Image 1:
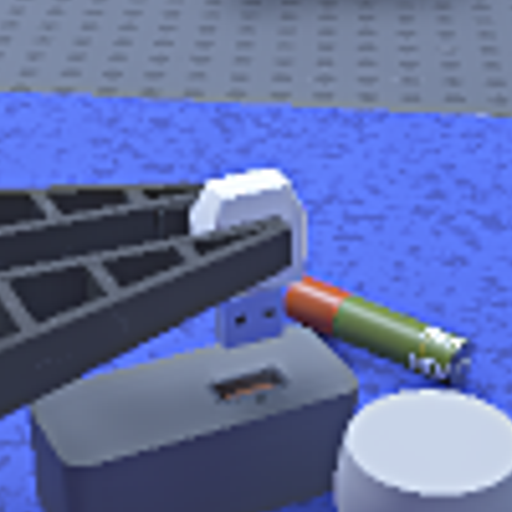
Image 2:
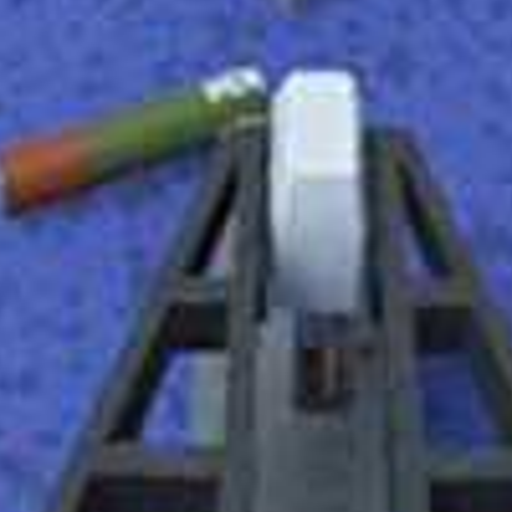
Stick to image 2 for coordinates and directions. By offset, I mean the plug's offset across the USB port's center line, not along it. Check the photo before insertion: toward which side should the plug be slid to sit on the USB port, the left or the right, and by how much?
The right, 1.3 mm
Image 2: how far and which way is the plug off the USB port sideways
1.3 mm left
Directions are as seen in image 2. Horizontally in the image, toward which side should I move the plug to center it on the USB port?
The right.
